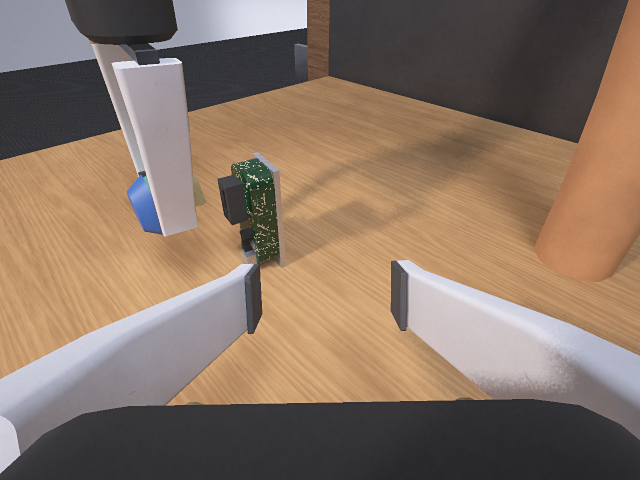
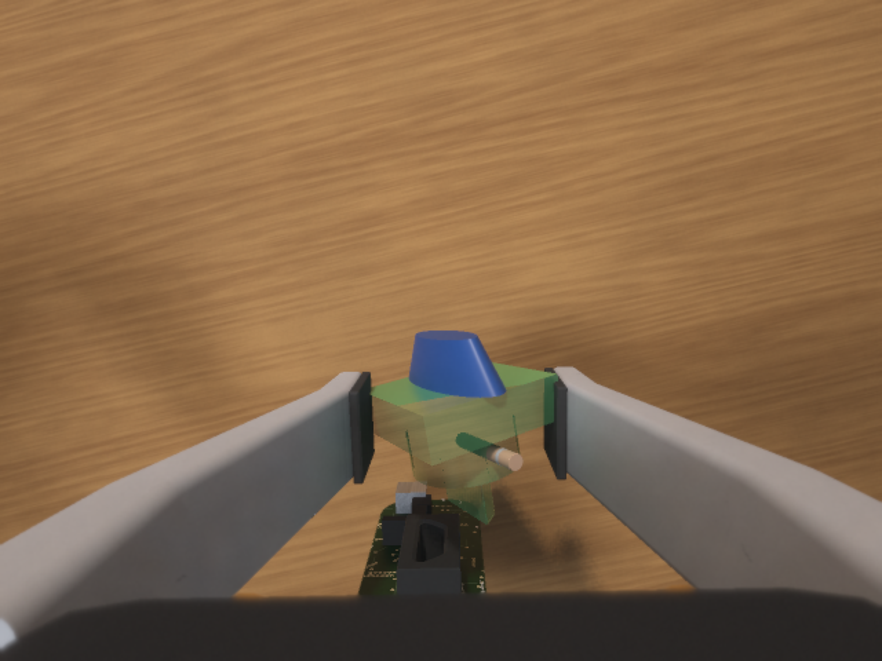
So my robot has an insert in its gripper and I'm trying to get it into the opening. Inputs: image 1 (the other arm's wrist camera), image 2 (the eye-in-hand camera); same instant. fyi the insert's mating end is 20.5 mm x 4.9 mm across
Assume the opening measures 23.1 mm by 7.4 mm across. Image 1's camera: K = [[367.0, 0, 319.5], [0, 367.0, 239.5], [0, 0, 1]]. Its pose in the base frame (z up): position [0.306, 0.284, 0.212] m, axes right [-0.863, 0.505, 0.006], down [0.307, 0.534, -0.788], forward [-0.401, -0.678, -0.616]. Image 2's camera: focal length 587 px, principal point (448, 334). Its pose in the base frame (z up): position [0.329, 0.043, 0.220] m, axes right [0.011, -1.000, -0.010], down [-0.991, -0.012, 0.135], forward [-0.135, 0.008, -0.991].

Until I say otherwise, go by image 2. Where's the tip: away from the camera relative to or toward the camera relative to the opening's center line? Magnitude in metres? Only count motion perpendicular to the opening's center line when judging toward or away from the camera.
Toward, 0.0088 m
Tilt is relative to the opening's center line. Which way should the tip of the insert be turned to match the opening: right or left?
Left
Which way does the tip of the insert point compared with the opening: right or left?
Right
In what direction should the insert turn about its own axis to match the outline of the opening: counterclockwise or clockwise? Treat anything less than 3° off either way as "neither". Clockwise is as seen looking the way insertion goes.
Clockwise
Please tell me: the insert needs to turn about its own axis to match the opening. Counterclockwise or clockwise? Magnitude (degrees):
Clockwise, 29.2°
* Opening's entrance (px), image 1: (224, 202)
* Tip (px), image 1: (200, 190)
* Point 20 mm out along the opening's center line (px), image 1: (197, 210)
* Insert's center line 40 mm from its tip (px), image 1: (145, 208)
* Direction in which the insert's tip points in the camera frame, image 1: [0.76, -0.38, 0.52]
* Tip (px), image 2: (473, 508)
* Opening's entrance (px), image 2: (430, 538)
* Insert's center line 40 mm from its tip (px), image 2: (448, 361)
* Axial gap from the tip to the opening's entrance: 0.0124 m
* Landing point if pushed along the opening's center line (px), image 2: (474, 553)
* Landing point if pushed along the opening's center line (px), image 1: (216, 185)
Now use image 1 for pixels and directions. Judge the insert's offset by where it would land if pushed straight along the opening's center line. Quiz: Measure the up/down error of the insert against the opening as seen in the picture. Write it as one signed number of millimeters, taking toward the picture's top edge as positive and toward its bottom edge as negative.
+13.5 mm
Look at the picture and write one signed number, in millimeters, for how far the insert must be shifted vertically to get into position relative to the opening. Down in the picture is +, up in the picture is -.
+13.5 mm
